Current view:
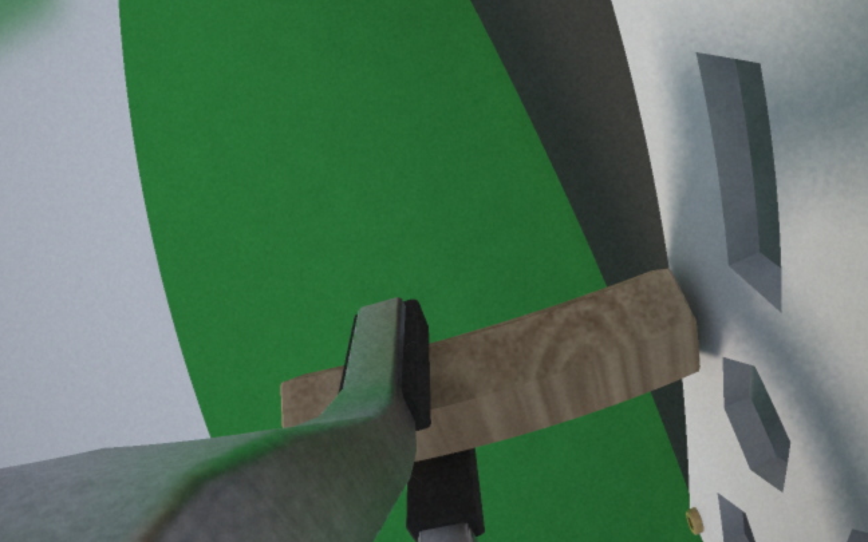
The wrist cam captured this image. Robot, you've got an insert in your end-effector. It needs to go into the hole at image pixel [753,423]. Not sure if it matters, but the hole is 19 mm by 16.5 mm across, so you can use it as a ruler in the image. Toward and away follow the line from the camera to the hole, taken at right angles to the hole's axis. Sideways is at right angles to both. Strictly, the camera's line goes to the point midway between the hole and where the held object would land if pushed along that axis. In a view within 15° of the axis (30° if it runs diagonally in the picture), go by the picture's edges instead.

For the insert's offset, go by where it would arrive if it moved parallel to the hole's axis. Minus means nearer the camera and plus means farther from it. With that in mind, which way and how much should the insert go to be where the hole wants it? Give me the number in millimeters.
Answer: -7.2 mm
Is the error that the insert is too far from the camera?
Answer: Yes
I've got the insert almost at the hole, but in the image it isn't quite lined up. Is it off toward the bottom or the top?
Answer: top
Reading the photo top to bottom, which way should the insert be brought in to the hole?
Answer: Toward the bottom
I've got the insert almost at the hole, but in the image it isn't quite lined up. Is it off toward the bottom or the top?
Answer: top
